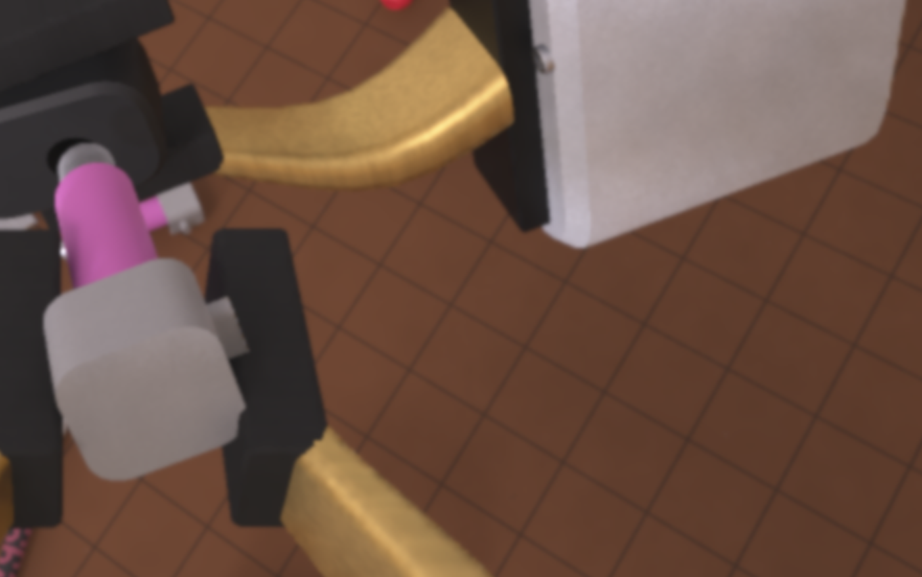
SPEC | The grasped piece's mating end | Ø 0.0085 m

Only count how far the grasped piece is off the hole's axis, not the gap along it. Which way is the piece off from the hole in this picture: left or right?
right

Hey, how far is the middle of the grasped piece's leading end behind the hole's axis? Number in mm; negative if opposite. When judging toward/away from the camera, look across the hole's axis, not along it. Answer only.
-7.4

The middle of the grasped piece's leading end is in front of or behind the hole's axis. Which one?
In front

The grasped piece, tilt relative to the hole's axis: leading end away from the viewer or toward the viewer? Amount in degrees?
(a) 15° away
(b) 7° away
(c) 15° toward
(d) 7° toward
a

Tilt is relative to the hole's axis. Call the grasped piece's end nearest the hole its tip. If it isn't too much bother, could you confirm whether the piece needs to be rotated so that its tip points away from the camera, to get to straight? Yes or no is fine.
No

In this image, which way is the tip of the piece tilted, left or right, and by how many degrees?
Left, 6 degrees

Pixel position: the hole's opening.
[75, 159]

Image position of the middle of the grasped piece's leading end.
[86, 167]

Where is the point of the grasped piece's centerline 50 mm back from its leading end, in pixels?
[143, 371]

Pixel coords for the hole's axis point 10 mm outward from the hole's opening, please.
[76, 202]

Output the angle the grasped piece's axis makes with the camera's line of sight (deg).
28°

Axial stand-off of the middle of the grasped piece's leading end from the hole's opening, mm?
10.2 mm

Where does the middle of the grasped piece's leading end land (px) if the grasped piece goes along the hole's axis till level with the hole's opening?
[84, 123]
